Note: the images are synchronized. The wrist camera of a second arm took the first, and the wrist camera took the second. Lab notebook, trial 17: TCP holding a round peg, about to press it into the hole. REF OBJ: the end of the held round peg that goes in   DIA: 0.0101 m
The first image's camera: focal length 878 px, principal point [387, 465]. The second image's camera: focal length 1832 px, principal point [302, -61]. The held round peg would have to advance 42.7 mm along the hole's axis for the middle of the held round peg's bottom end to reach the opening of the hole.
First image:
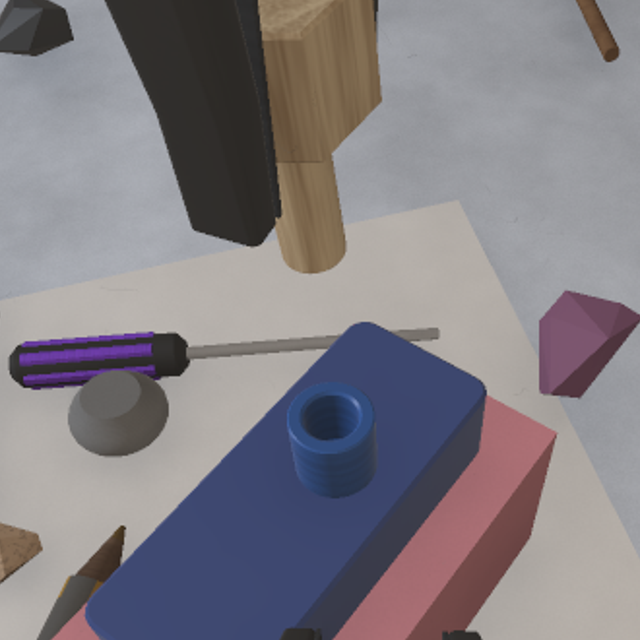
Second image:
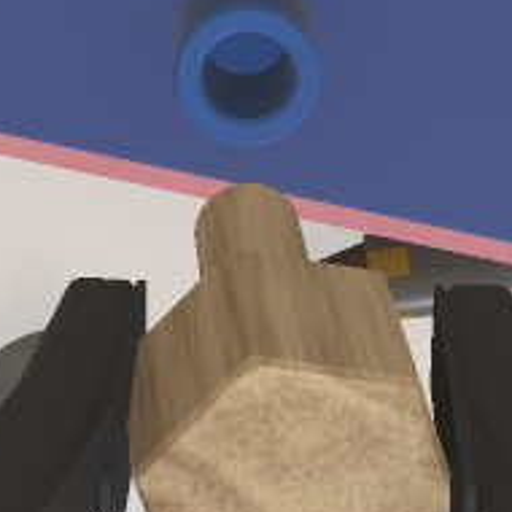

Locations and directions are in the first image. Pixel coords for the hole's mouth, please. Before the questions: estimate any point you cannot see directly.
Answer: [330, 415]
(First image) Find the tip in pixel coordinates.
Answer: [314, 248]
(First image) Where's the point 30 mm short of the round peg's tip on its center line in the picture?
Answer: [279, 78]
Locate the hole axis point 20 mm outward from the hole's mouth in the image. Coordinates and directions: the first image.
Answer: [322, 349]
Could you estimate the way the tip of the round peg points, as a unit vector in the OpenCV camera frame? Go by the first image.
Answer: [0.07, 0.49, 0.87]
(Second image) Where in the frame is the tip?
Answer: [247, 231]
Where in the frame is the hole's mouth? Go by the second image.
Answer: [247, 76]
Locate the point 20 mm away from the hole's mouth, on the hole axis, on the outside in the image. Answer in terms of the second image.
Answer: [251, 141]
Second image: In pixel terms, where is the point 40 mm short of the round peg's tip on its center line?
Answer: [295, 474]
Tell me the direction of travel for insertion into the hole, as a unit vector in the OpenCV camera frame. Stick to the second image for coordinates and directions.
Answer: [-0.05, -0.27, 0.96]
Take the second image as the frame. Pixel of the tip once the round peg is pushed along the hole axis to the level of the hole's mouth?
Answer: [239, 76]
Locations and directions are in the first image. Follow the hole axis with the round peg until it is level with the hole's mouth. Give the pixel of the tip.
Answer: [333, 412]
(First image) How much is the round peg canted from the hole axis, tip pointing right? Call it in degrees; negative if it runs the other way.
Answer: 4
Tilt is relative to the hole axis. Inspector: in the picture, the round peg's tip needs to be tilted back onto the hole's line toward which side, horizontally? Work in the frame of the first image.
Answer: Left
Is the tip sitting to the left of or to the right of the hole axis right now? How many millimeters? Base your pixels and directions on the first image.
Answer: Right, 0.5 mm
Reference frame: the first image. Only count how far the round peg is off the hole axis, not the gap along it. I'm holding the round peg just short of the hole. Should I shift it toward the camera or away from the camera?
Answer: I should shift it toward the camera.
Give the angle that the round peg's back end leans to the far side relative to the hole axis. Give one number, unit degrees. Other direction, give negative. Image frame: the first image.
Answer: -3
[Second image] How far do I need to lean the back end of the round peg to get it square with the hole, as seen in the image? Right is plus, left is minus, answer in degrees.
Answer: -4°
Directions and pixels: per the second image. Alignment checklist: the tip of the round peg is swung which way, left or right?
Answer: left
